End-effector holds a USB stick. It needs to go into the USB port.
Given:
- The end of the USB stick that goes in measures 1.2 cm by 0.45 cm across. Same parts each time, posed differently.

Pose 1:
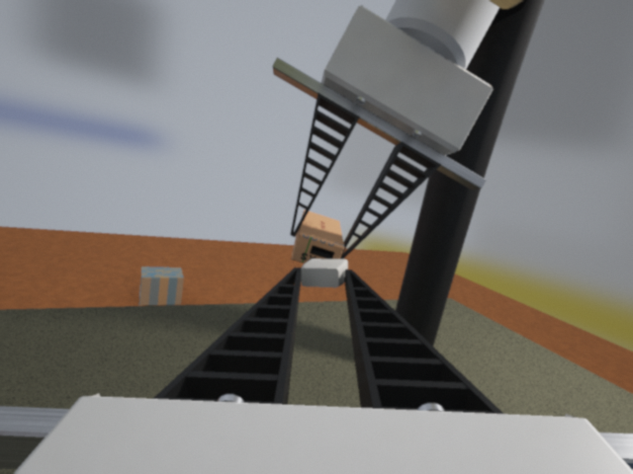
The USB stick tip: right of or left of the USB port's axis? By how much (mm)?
Right, 5.4 mm
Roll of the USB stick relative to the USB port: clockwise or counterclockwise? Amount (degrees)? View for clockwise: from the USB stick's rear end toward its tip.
Counterclockwise, 22 deg
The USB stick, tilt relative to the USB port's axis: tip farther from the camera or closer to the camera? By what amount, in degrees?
Farther, 14 deg
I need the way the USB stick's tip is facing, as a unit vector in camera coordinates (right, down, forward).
[0.24, -0.10, 0.97]

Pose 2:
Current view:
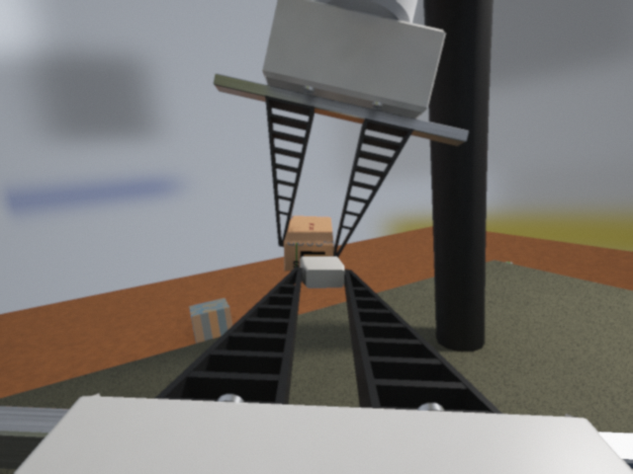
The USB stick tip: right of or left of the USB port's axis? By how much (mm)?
Right, 1.6 mm
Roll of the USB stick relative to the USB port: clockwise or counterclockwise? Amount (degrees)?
0 deg
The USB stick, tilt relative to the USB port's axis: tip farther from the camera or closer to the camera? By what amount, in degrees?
Farther, 9 deg
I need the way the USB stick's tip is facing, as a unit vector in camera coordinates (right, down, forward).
[-0.11, -0.19, 0.98]

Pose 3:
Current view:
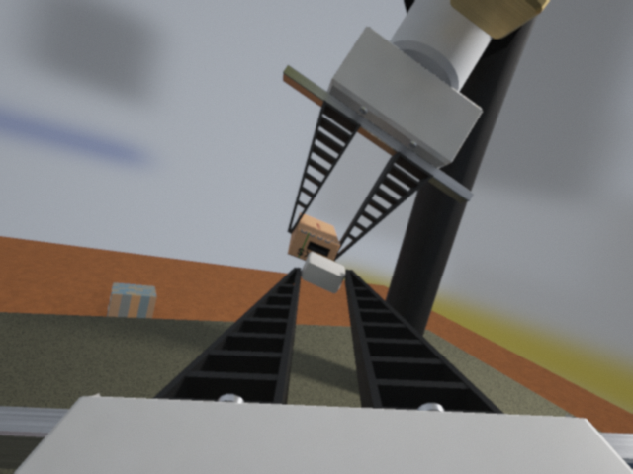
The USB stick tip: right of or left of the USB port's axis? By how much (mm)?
Right, 2.2 mm
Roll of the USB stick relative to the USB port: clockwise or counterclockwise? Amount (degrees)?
Clockwise, 1 deg
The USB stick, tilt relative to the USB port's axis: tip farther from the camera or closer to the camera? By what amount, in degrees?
Farther, 7 deg
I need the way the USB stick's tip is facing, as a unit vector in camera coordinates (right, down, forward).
[0.07, -0.14, 0.99]

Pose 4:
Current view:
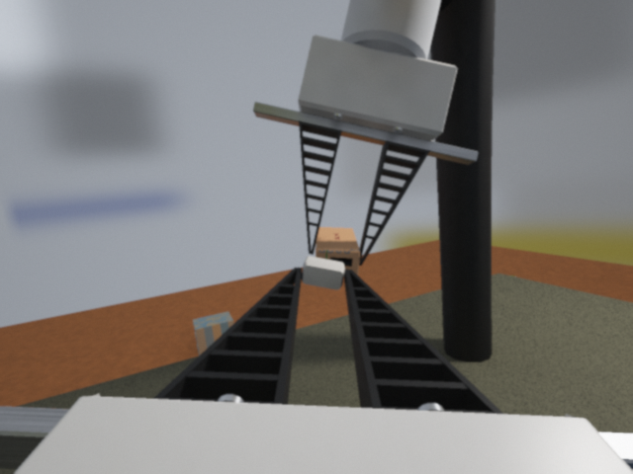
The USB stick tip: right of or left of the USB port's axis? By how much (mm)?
Left, 8.7 mm
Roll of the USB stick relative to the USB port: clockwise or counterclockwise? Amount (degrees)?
Clockwise, 8 deg
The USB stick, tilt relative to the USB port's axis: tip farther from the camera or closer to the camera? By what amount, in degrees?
Farther, 11 deg
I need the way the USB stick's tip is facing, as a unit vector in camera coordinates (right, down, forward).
[0.06, -0.11, 0.99]

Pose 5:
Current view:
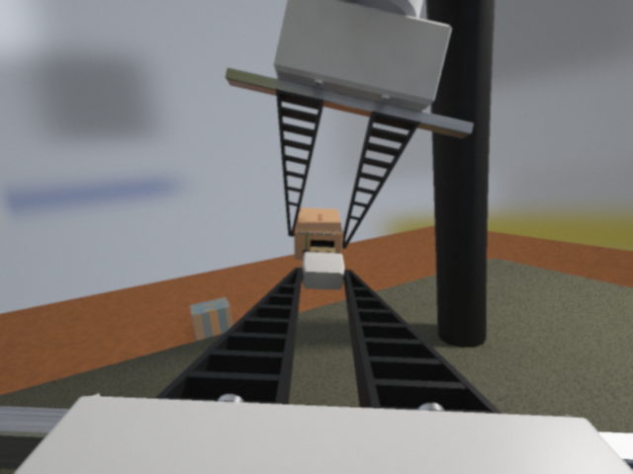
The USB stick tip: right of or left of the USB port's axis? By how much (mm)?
0.0 mm
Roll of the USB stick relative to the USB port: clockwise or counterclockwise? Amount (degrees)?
0 deg
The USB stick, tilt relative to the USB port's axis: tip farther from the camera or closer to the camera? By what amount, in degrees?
0 deg
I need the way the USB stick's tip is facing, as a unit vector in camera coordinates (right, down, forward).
[0.02, -0.33, 0.94]

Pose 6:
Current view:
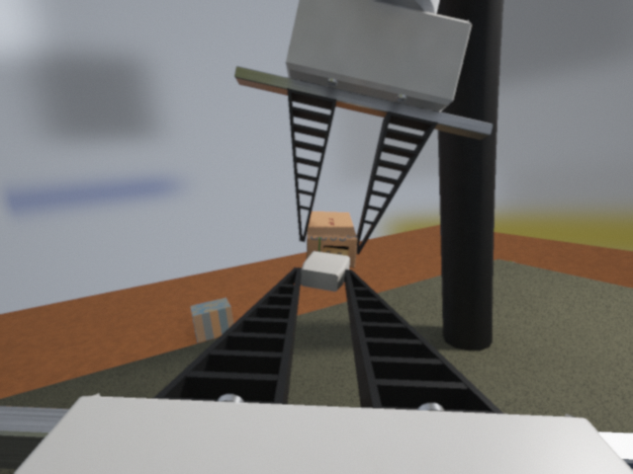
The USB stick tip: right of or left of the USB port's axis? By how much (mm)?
Right, 0.1 mm
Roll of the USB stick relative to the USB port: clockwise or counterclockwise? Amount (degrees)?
0 deg
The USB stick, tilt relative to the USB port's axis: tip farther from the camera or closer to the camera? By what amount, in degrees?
Farther, 3 deg
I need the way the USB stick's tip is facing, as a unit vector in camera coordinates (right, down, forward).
[0.29, -0.31, 0.91]

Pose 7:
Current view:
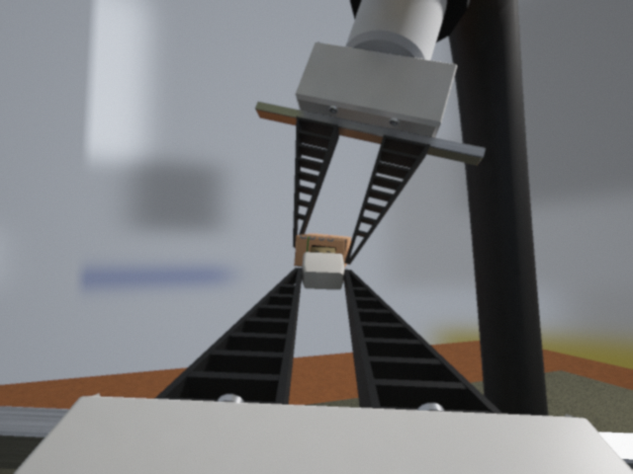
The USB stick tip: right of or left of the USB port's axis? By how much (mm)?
0.0 mm
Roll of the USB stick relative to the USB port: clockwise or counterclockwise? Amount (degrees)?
Counterclockwise, 2 deg
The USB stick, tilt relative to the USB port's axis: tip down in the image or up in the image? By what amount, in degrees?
Up, 17 deg
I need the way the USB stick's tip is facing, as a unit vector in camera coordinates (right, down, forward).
[0.02, -0.33, 0.94]

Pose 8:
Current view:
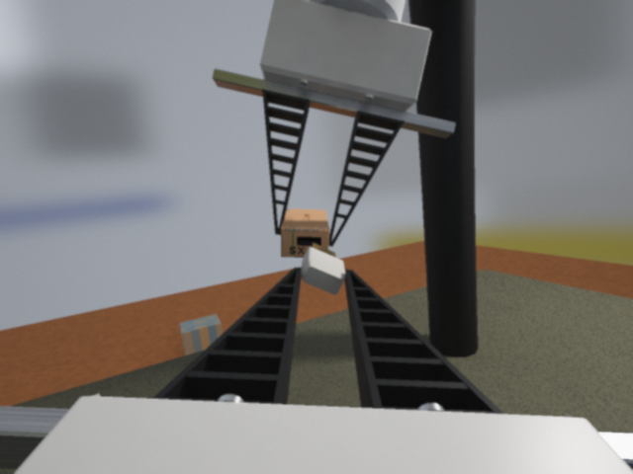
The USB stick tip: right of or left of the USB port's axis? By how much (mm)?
Right, 6.4 mm
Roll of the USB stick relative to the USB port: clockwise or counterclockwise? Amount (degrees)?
Clockwise, 22 deg
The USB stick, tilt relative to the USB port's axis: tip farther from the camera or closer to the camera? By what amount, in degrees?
Closer, 3 deg
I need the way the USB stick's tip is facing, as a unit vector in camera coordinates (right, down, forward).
[0.02, -0.33, 0.94]
